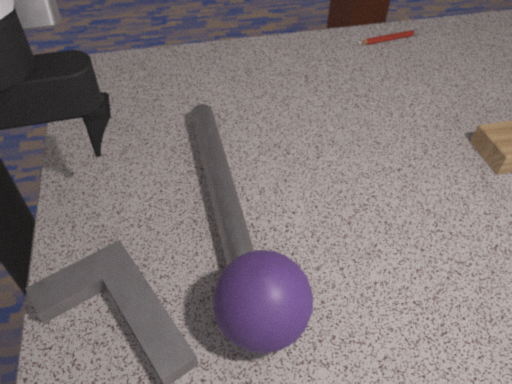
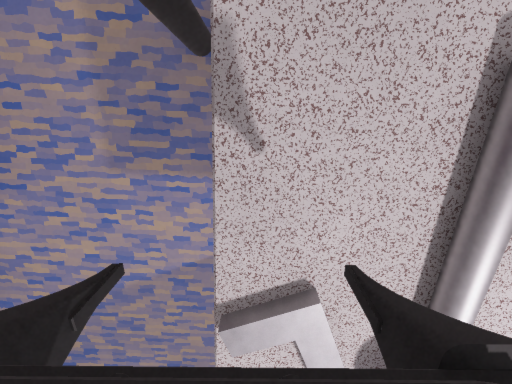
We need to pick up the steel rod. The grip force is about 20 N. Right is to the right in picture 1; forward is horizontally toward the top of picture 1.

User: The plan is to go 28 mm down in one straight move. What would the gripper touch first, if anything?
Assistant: Nothing
